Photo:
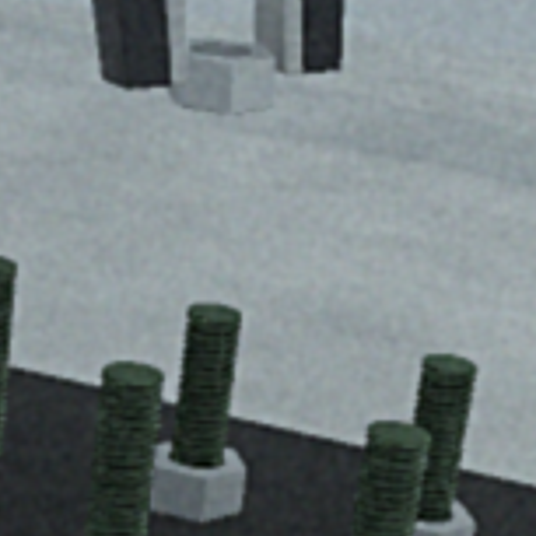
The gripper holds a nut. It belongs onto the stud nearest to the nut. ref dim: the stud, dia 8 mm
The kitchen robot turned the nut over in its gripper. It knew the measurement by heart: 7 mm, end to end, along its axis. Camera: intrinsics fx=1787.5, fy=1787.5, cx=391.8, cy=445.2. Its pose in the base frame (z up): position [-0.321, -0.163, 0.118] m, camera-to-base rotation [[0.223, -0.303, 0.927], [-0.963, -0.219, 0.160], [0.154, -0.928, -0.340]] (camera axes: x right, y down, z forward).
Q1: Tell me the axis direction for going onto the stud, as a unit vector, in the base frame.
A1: [0.00, 0.00, -1.00]
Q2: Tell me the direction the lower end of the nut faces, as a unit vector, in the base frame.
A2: [0.09, -0.04, -1.00]
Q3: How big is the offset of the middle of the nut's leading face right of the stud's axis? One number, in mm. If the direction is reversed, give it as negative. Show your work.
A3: Lower end at (218, 101), stud at (215, 310)
Gap along the axis ≈ 28.8 mm
Pushed straight on, it lands at (193, 308)
Its miss has a component of 21.8 px left
Scale that way ≈ 7.29 px/mm
Offset = 21.8 / 7.29 = 3.0 mm
Answer: -3.0
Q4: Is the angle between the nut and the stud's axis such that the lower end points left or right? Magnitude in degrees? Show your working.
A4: Lower end at (218, 101)
10 mm back along its center line: (222, 25)
If it were straight, that would be at (228, 24)
The difference has a component of 5.0 px left
At about 7.74 px/mm, that's 5.0 / 7.74 = 0.6 mm
Its back end leans asin(0.6 / 10) = 3° that way, so its lower end points right
Answer: Right, 3°
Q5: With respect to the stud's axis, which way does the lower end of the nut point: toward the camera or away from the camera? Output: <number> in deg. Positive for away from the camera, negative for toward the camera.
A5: 4
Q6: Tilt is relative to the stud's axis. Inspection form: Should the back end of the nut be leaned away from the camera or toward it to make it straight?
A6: The back end should be leaned 4° away from the camera.
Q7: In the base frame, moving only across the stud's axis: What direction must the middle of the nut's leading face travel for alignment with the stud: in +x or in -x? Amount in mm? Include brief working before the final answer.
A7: Move right ≈ 3.0 mm, along [0.29, -0.96, 0.00]
Move away from the camera ≈ 0.6 mm, along [0.96, 0.29, 0.00]
x: 3.0 × 0.29 + 0.6 × 0.96 = 1.4 mm
Answer: +x, 1.4 mm
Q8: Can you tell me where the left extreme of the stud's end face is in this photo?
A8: (187, 306)
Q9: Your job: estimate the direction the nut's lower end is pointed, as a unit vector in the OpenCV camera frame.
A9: [-0.09, 0.91, 0.41]
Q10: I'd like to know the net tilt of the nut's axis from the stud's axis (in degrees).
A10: 6°
